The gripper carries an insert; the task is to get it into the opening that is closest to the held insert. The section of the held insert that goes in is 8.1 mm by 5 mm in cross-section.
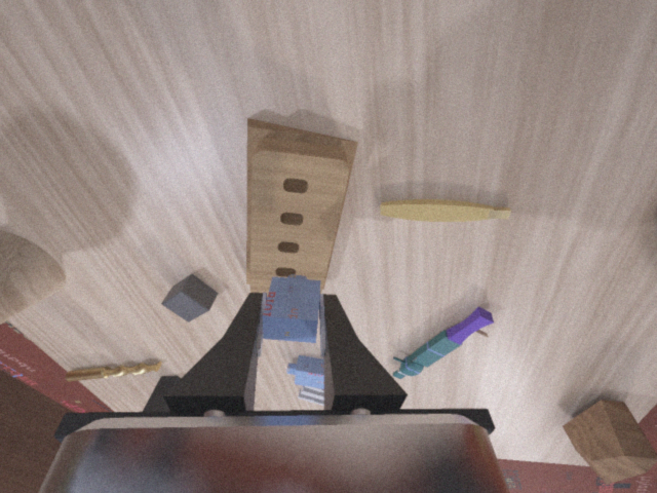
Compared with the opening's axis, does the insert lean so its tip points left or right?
right
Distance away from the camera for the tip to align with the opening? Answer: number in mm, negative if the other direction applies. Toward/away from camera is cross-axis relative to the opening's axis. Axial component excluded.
-2.9
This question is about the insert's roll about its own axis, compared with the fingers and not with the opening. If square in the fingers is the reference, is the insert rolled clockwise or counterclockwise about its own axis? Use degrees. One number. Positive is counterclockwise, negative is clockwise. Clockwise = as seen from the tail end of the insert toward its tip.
0
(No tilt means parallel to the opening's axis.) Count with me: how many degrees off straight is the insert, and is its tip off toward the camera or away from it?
8 degrees, away from the camera.
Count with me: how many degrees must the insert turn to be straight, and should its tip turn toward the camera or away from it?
8 degrees, toward the camera.
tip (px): (297, 279)
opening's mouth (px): (288, 247)
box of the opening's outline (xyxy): [277, 241, 299, 253]
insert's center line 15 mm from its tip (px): (293, 306)
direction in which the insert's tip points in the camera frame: [0.02, -0.56, 0.83]
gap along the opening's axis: 15.7 mm
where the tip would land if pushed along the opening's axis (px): (298, 252)
